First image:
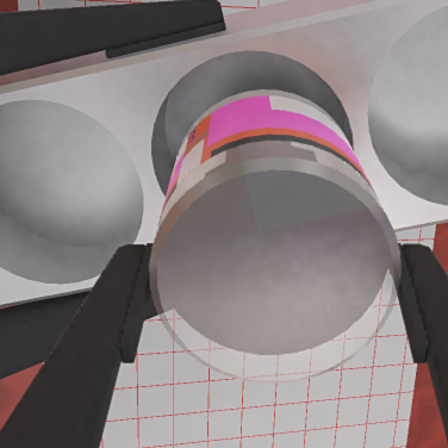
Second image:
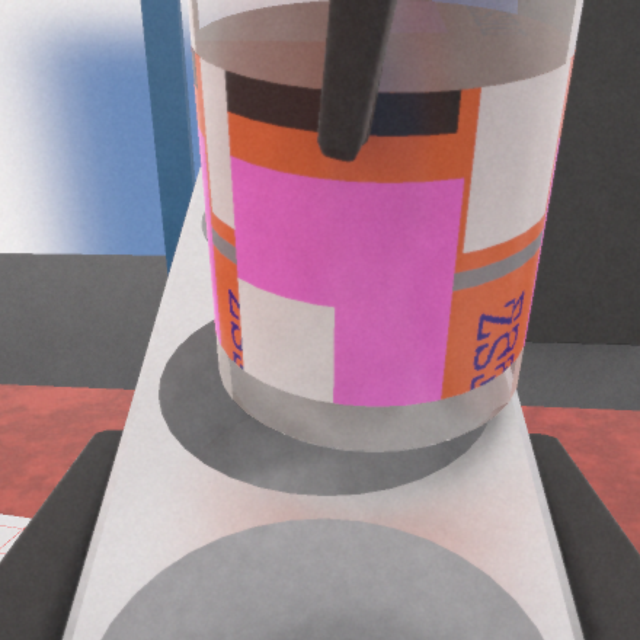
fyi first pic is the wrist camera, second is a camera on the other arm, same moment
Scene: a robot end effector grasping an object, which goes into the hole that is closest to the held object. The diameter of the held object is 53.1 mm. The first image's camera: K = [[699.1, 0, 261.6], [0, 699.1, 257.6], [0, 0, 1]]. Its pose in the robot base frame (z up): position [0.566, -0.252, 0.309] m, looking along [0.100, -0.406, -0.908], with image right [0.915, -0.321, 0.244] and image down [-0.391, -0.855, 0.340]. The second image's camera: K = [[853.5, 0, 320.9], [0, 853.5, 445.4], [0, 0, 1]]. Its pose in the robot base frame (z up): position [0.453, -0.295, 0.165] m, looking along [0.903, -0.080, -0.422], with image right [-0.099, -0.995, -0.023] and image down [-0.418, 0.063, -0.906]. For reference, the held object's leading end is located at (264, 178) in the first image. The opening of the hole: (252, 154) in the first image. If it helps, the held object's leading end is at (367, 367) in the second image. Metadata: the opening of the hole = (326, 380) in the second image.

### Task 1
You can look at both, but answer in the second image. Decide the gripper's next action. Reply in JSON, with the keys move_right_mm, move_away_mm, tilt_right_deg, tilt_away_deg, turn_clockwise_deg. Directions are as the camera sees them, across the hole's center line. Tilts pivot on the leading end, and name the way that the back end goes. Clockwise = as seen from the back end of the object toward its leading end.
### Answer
{"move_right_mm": -7.4, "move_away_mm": -2.4, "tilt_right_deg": 0, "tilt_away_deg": -3, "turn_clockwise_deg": 0}
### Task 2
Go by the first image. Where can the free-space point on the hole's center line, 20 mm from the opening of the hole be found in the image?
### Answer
(250, 177)
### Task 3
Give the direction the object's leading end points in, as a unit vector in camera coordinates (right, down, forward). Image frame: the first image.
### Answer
[-0.03, -0.42, 0.91]
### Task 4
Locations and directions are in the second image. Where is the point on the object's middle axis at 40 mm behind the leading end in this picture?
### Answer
(377, 144)
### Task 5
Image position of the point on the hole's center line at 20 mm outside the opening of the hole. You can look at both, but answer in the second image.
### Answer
(327, 281)
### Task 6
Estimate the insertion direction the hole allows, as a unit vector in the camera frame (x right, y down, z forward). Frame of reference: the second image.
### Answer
[0.00, 0.76, 0.65]
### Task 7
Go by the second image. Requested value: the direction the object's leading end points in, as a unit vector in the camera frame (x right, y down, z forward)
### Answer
[0.00, 0.79, 0.62]
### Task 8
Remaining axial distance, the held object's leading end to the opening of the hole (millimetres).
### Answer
1.3 mm
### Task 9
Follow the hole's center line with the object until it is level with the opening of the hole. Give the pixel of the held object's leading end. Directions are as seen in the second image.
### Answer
(367, 373)
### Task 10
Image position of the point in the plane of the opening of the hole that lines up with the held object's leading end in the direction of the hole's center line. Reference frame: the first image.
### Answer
(264, 176)
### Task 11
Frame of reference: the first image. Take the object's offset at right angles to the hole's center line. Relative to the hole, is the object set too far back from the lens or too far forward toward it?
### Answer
Too far back from the lens, 6.6 mm.
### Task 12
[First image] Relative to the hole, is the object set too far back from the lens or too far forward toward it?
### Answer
Too far back from the lens, 6.6 mm.
